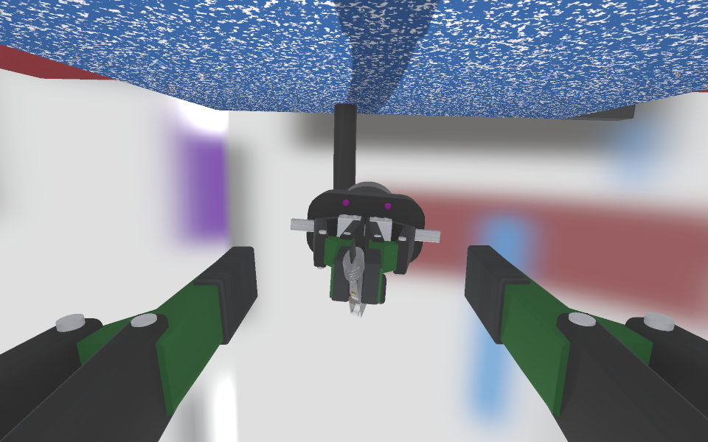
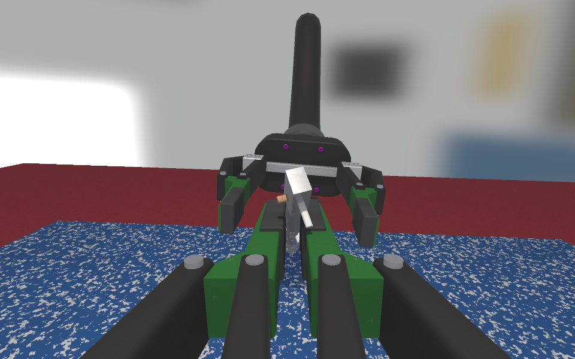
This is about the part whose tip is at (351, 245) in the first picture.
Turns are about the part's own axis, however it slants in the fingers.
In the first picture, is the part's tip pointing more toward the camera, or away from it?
Toward
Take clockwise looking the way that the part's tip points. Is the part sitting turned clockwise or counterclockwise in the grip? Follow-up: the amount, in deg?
Counterclockwise, 17°
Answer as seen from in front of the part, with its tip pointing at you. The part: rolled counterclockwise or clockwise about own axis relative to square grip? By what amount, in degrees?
Clockwise, 17°
